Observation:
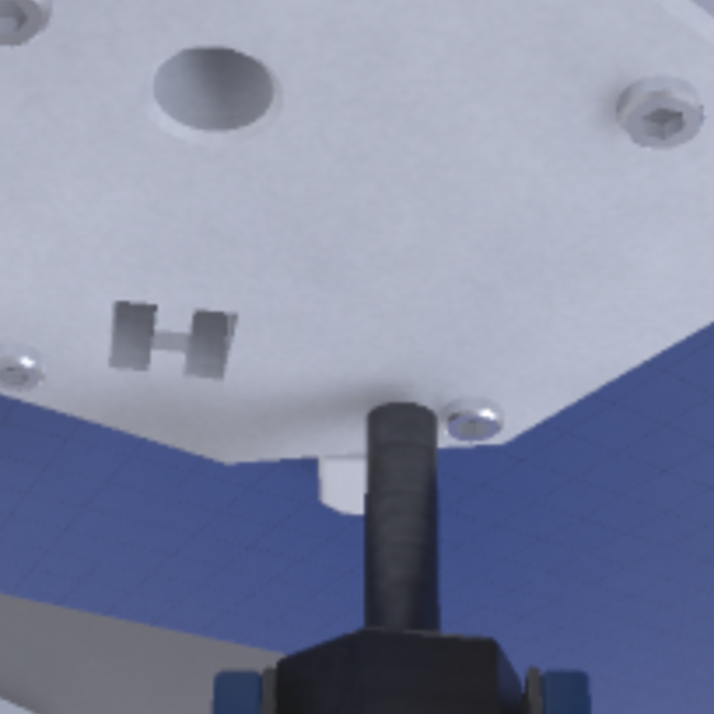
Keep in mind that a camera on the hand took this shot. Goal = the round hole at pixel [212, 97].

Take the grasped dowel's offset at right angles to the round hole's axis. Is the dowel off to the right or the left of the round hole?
It's off to the right.

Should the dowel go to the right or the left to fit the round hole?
It should go to the left.

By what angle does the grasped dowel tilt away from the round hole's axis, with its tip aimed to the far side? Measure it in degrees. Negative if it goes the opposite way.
0

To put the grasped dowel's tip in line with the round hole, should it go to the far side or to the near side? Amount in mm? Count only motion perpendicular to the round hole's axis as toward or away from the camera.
near side, 37.3 mm

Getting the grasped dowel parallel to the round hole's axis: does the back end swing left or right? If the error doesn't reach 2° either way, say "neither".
neither

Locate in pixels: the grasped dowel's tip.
[401, 420]

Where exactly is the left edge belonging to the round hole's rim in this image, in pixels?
[151, 97]

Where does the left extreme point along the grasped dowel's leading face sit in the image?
[365, 418]

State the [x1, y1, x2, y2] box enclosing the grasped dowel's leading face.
[365, 401, 436, 437]

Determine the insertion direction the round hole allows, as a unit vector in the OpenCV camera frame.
[0.01, -0.94, 0.35]

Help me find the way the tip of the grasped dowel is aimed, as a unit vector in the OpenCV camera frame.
[0.01, -0.94, 0.34]

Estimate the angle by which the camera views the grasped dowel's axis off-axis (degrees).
60°

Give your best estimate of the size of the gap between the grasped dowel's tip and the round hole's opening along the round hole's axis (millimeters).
2.1 mm

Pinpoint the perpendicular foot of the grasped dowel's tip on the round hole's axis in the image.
[209, 120]

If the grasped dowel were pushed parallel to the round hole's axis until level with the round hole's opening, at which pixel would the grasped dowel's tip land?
[401, 399]
